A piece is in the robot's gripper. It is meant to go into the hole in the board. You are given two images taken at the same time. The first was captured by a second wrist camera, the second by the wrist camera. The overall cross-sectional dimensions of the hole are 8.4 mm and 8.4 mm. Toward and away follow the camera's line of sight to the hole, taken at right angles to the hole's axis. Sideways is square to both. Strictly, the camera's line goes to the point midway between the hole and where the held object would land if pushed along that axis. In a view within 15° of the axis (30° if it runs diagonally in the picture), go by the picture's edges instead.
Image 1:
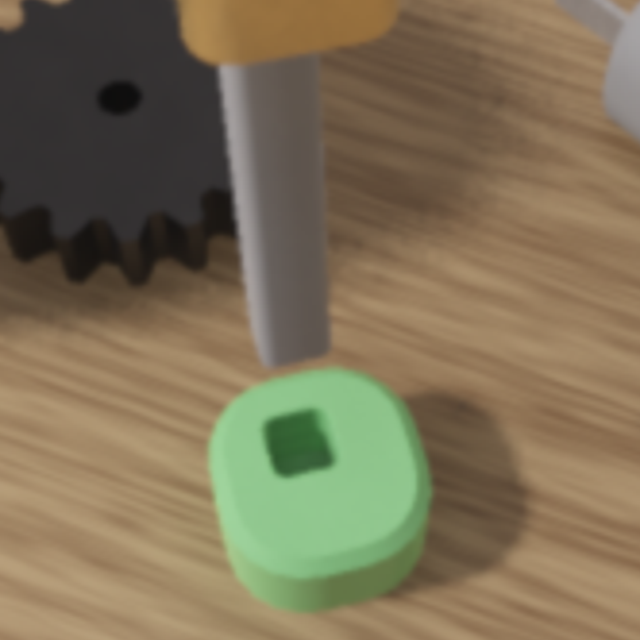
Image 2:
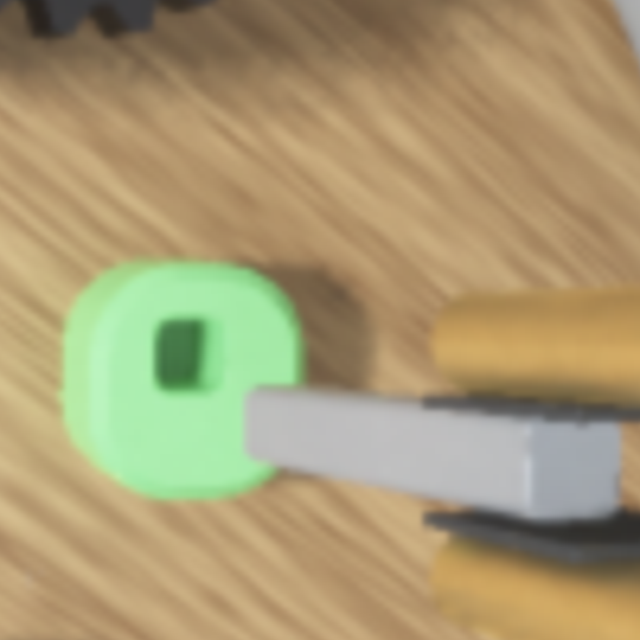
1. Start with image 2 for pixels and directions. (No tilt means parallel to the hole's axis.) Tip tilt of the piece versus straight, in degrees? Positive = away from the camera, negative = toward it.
+2°
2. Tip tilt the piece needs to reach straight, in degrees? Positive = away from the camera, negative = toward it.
-2°
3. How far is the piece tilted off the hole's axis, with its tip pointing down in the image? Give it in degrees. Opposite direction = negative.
5
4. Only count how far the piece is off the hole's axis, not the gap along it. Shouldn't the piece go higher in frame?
Yes
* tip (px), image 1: (290, 334)
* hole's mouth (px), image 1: (301, 441)
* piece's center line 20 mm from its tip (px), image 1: (280, 209)
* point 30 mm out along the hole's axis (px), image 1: (296, 317)
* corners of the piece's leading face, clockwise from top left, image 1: (247, 313), (317, 298), (335, 355), (263, 371)
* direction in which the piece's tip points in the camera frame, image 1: [-0.02, 0.60, 0.80]
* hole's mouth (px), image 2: (191, 355)
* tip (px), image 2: (278, 423)
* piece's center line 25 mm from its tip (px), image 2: (380, 438)
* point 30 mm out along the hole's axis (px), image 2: (283, 388)
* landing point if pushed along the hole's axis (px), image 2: (179, 383)
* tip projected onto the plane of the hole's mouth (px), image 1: (297, 466)
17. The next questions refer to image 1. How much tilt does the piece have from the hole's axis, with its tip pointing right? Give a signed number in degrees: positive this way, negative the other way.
1
